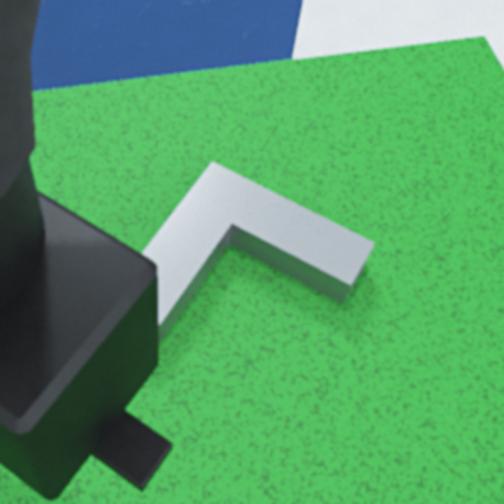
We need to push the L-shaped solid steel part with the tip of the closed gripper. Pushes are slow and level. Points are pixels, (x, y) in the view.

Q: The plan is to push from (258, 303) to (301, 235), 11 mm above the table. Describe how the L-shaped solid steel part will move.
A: It slides, and turns counterclockwise by about 20° (seen from above).
